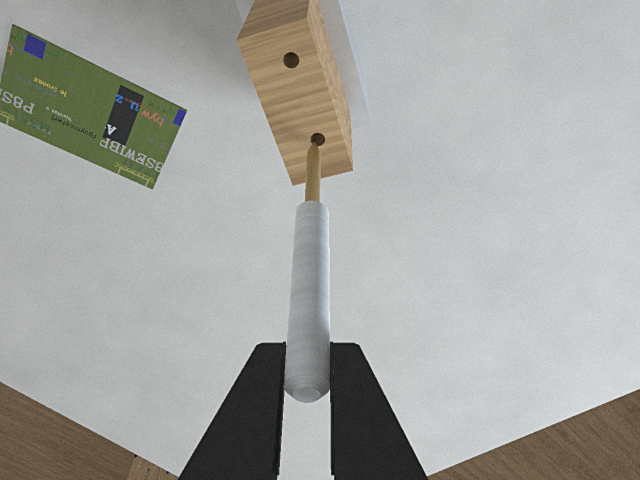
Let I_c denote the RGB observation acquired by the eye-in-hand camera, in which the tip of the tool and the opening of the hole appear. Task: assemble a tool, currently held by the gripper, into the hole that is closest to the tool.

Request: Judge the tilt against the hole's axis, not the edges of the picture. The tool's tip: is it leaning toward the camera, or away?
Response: toward
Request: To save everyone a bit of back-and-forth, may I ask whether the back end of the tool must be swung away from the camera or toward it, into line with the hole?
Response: Toward
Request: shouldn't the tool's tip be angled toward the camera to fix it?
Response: no
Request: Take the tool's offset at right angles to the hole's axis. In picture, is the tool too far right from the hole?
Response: No
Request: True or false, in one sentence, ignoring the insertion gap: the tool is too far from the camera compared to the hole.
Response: True, it is too far from the camera.
